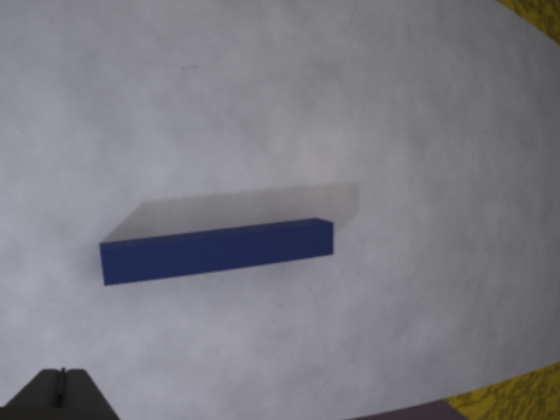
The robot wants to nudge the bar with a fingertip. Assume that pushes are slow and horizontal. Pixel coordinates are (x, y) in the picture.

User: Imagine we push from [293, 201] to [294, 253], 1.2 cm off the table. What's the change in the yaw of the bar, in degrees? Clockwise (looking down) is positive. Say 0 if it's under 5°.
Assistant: 17
